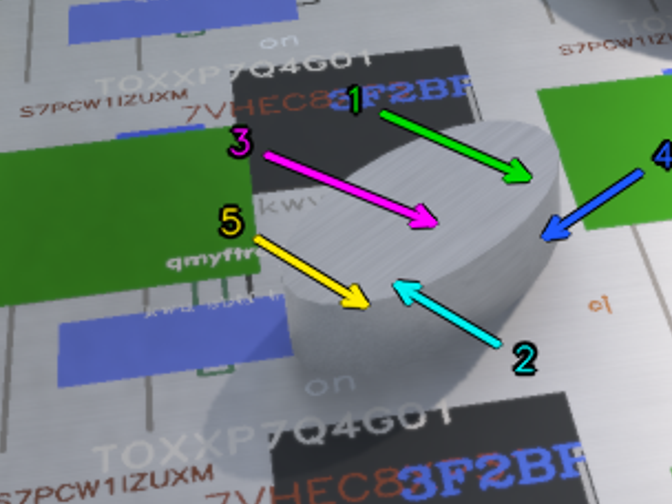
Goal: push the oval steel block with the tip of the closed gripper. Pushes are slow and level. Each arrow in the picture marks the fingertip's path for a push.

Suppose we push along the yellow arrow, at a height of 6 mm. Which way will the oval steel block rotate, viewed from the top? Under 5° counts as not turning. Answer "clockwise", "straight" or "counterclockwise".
counterclockwise
